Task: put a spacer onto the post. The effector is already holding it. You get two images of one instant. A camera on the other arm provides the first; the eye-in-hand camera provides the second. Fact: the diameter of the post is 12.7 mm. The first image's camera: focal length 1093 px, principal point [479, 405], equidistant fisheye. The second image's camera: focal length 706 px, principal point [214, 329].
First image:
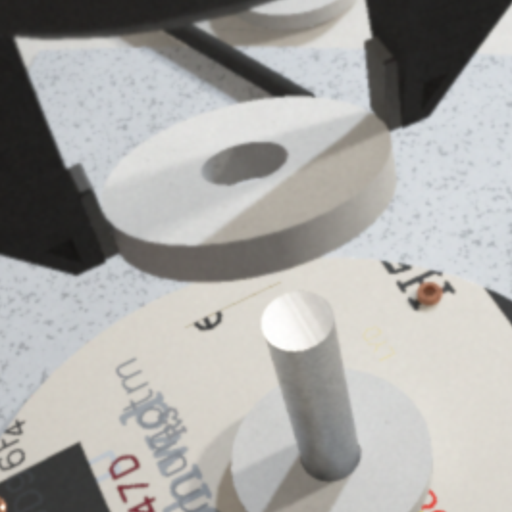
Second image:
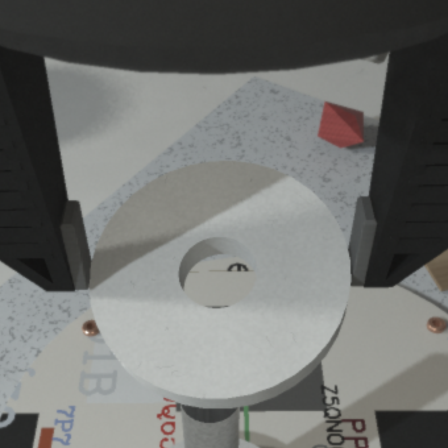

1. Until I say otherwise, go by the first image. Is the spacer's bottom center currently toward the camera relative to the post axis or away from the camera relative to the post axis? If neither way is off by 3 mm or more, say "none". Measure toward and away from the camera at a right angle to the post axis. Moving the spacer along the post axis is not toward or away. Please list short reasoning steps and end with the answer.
The first image: bottom at [252, 199], post at [298, 320]
The second image: bottom at [221, 287], post at [210, 397]
Let g be the gap along the axis, d the offset away from the first image's camera, and s the offset to the right in the first image
s ≈ -2.5 mm
In the first image it looks 19.2 mm out along the axis: 0.58 g + 0.81 d + 0.01 s = 19.2
In the second image it looks 18.9 mm out along the axis: 0.56 g - 0.8 d + 0.22 s = 18.9
Solving: g = 33.9 mm, d = -0.6 mm
Final answer: none
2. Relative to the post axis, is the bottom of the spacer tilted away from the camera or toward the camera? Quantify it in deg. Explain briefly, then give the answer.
Bottom at [252, 199]
10 mm back along its center line: [239, 141]
If it were straight, that would be at [241, 154]
The difference has a component of 15.8 px away from the camera
At about 4.85 px/mm, that's 15.8 / 4.85 = 3.3 mm
Its tail end leans asin(3.3 / 10) = 19° that way, so its bottom points toward the camera
Final answer: 19 degrees toward
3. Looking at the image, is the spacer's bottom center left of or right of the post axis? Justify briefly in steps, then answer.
Bottom at [252, 199], post at [298, 320]
Gap along the axis ≈ 33.8 mm
Pushed straight on, it lands at [284, 326]
Its miss has a component of 14.4 px left
Scale that way ≈ 5.72 px/mm
Offset = 14.4 / 5.72 = 2.5 mm
Final answer: left
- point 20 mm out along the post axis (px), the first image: [281, 249]
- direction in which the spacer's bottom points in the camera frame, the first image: [0.08, 0.74, 0.66]
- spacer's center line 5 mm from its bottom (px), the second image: [218, 275]
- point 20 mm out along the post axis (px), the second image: [208, 337]
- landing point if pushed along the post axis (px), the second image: [222, 397]
